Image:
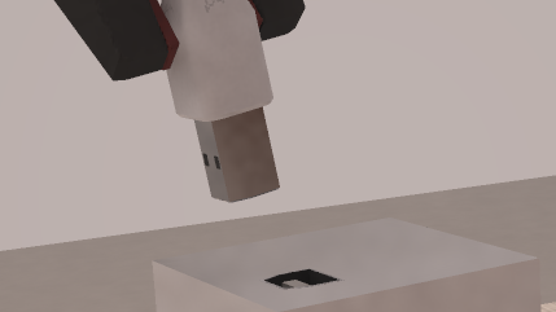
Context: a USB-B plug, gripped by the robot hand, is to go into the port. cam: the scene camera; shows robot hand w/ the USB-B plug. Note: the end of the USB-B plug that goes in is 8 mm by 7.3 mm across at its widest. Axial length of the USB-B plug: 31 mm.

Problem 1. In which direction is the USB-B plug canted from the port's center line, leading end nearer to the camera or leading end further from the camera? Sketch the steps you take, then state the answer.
Leading end at (244, 193)
20 mm back along its center line: (212, 52)
If it were straight, that would be at (233, 48)
The difference has a component of 0.8 px nearer to the camera
At about 0.75 px/mm, that's 0.8 / 0.75 = 1.1 mm
Its tail end leans asin(1.1 / 20) = 3° that way, so its leading end points further from the camera
Final answer: Further

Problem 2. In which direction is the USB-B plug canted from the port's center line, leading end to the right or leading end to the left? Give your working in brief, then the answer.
Leading end at (244, 193)
20 mm back along its center line: (212, 52)
If it were straight, that would be at (233, 48)
The difference has a component of 21.0 px to the left
At about 7.44 px/mm, that's 21.0 / 7.44 = 2.8 mm
Its tail end leans asin(2.8 / 20) = 8° that way, so its leading end points to the right
Final answer: Right

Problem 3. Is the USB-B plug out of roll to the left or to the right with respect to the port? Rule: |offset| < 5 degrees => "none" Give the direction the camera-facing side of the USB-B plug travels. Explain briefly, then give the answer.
Across its leading end, its midline runs from (220, 201) to (267, 185)
Matched to the port, that would run from (220, 201) to (266, 185)
So it's rolled about 1° to the left
Final answer: none
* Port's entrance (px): (299, 279)
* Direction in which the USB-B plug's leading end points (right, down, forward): [0.20, 0.95, 0.24]
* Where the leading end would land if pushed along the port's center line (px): (250, 281)
